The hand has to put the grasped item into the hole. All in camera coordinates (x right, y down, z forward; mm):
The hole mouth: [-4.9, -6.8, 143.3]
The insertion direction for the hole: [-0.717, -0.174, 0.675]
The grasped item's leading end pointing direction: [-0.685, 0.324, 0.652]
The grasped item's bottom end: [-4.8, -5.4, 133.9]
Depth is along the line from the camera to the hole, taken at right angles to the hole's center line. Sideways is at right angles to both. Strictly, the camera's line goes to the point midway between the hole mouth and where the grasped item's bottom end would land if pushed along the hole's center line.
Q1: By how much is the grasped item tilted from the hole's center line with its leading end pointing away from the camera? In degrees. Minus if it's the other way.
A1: 4
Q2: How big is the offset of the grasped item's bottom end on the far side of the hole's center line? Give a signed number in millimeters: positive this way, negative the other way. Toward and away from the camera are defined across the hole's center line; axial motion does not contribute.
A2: -6.7
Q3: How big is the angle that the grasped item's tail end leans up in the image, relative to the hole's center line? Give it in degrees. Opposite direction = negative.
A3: 29
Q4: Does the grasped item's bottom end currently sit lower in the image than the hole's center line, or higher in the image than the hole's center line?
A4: lower
